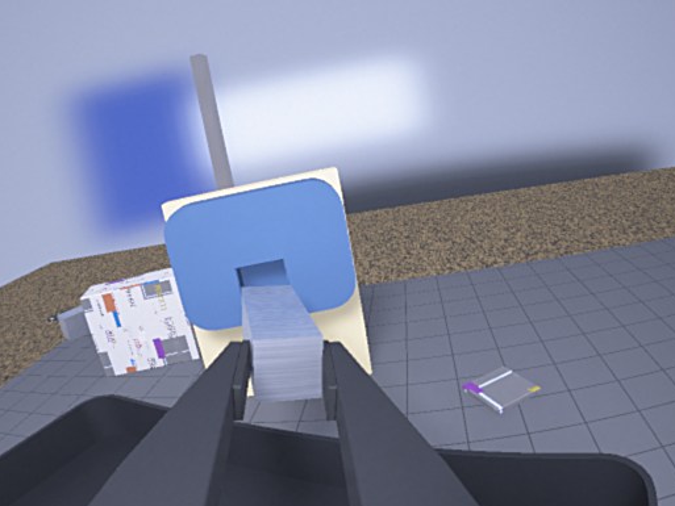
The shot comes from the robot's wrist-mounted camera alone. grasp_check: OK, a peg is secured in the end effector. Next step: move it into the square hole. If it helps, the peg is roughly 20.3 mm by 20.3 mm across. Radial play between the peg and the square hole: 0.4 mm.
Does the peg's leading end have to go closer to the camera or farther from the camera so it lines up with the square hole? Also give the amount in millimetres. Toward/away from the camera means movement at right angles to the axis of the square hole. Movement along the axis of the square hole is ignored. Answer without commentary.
Closer, 4 mm

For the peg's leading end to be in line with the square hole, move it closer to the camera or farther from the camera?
Closer

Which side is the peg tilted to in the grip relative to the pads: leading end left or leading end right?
Left

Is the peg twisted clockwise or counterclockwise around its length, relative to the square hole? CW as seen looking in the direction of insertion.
Clockwise

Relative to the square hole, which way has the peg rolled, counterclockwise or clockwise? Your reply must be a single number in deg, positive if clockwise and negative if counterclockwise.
12

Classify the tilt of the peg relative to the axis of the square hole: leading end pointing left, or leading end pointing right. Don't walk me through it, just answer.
Left

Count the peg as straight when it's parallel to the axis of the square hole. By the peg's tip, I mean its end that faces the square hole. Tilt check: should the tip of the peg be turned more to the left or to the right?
right

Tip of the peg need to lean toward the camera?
Yes

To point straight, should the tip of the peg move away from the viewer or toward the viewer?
toward
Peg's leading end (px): (266, 309)
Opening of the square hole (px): (264, 287)
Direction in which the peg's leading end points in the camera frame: [-0.15, -0.15, 0.98]
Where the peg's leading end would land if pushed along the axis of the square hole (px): (268, 296)
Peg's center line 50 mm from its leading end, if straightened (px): (259, 366)
